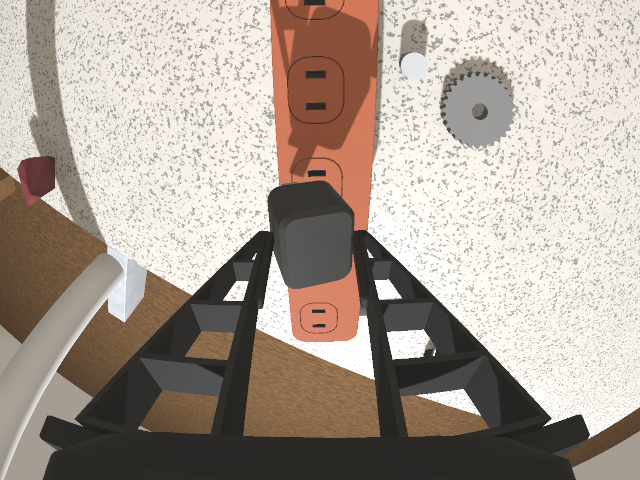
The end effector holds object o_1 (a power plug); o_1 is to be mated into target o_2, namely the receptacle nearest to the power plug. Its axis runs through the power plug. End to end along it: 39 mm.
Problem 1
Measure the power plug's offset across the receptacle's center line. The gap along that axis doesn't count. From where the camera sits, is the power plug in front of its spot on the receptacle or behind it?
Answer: behind
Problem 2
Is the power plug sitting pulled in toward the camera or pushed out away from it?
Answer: Pushed out away from the camera, 1.2 mm.
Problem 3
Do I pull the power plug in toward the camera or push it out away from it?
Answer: Pull it in toward the camera, 1.2 mm.
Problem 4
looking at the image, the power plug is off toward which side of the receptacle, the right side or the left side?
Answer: the left side
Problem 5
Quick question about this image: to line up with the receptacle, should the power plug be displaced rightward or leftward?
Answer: It should be displaced rightward.
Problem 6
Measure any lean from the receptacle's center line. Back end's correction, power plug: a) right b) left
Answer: b
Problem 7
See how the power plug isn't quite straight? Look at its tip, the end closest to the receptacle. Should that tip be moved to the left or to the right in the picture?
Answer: Right
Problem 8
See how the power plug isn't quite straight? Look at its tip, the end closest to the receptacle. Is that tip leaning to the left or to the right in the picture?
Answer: Left
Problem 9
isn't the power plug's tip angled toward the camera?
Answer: no
